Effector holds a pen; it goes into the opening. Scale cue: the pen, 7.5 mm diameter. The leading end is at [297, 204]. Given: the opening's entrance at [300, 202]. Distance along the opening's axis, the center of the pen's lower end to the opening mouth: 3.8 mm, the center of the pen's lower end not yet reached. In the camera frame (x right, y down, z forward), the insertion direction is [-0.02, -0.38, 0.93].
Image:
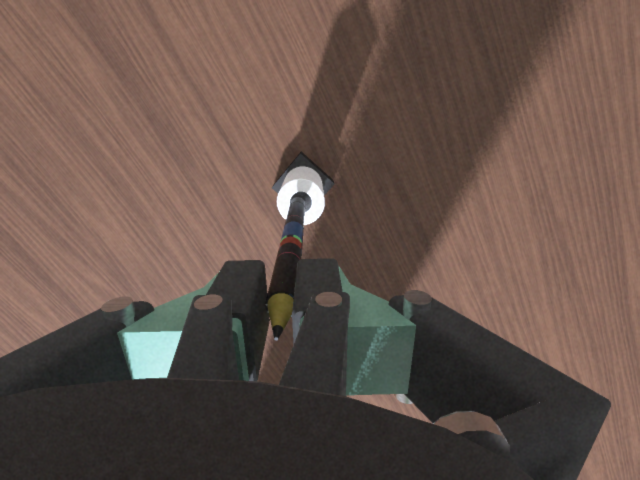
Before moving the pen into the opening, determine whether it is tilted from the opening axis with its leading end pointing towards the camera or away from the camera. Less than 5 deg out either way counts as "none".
none
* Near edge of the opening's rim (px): [302, 191]
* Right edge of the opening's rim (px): [312, 204]
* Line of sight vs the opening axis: 15 deg
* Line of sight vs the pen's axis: 16 deg
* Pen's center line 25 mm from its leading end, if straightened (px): [295, 220]
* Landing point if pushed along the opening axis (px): [298, 202]
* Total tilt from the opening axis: 0 deg
